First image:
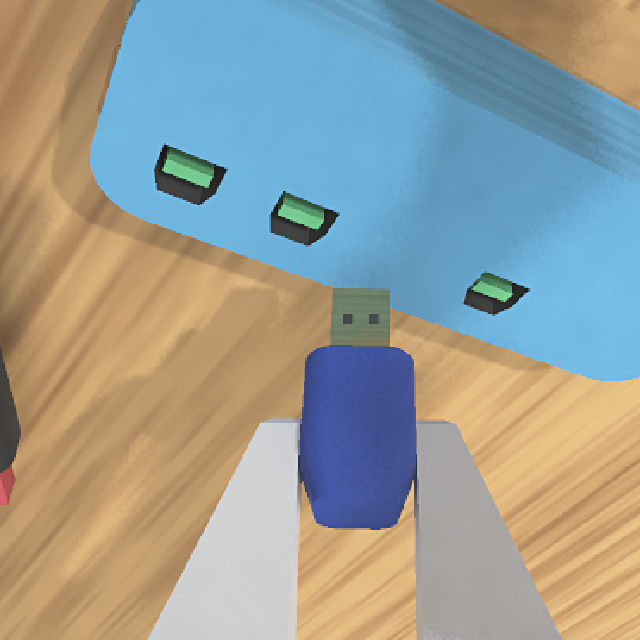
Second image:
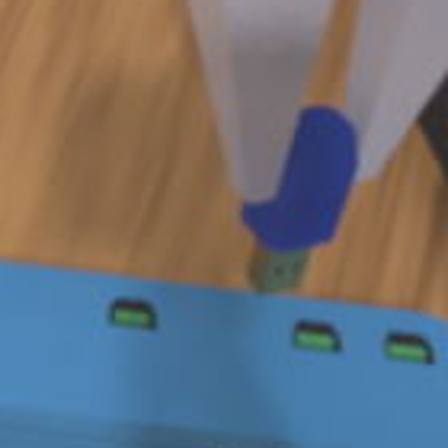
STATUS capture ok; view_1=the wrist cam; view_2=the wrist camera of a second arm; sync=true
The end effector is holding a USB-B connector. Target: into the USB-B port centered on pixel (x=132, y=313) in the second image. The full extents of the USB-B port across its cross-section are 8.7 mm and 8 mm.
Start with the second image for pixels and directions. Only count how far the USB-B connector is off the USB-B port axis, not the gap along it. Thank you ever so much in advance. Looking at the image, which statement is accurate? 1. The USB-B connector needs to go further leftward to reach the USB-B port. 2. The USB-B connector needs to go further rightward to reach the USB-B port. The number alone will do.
1
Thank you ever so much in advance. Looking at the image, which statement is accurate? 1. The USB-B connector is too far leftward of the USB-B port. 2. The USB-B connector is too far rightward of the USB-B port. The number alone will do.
2
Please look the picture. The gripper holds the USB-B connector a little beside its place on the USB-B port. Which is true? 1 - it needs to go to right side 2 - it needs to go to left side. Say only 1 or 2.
2
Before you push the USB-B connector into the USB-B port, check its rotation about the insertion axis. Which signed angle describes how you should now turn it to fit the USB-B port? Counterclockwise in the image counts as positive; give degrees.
-27°
